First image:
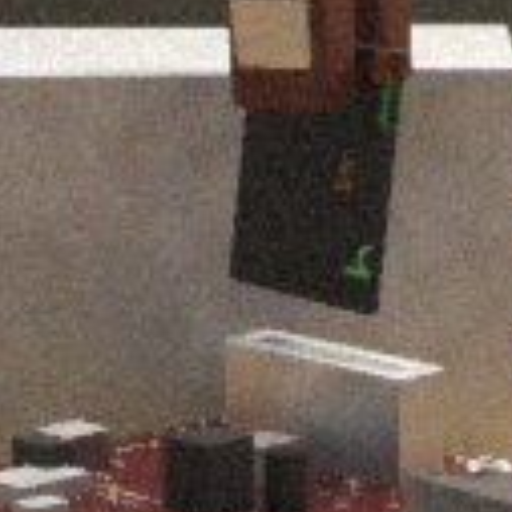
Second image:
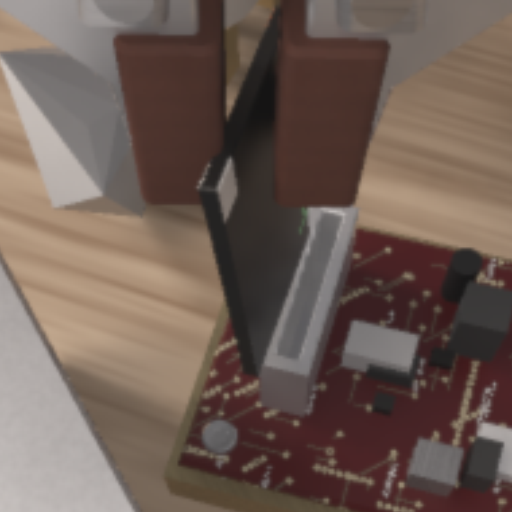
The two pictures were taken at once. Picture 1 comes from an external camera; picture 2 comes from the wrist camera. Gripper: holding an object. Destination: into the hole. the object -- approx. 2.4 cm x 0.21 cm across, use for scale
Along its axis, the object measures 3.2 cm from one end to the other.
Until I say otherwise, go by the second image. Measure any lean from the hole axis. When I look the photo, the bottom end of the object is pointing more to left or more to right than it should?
right
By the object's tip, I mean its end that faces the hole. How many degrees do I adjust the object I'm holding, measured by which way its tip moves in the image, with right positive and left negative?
-6°
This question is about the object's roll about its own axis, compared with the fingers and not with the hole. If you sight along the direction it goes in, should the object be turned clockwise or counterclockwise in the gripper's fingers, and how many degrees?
Counterclockwise, 17 degrees
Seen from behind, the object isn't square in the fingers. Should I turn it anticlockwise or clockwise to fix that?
anticlockwise
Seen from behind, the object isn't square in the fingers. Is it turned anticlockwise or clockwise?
clockwise
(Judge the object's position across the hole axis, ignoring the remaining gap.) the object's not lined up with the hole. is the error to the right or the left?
to the left
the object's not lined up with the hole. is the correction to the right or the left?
to the right
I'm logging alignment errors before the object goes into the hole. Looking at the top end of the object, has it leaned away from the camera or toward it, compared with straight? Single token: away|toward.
away
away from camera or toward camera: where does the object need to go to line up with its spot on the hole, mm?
away from camera, 7.1 mm
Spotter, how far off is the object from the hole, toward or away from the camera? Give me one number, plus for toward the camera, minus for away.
+7.1 mm
